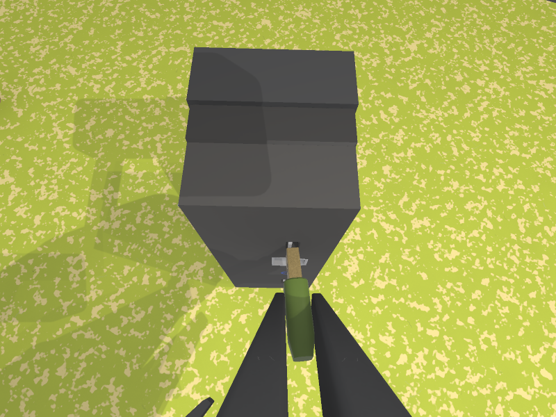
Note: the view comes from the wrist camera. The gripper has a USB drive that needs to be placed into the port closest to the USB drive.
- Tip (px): (291, 254)
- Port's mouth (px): (292, 246)
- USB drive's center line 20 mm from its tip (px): (297, 306)
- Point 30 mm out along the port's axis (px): (292, 330)
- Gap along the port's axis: 2.5 mm
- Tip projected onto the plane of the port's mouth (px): (291, 247)
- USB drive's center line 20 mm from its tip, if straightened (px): (291, 308)

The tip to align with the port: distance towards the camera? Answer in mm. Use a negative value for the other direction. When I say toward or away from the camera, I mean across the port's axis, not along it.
1.7

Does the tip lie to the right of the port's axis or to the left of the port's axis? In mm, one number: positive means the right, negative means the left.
-0.2

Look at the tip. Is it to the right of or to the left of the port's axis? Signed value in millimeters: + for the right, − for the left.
-0.2

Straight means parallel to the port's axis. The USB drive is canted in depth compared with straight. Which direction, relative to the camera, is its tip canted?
Away from the camera

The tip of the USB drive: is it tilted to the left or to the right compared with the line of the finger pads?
Left
